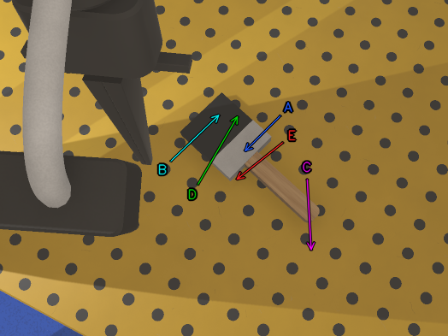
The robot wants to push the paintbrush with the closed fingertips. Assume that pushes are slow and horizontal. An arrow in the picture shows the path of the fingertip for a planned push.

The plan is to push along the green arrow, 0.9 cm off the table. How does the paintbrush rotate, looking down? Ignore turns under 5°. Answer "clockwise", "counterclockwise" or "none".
clockwise
